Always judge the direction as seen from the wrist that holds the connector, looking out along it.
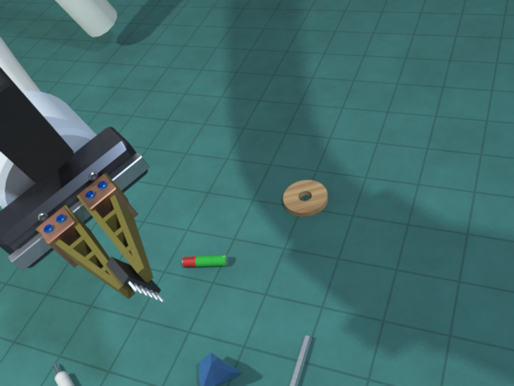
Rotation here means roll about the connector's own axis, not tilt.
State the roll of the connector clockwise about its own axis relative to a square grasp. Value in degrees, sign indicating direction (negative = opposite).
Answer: 16.7
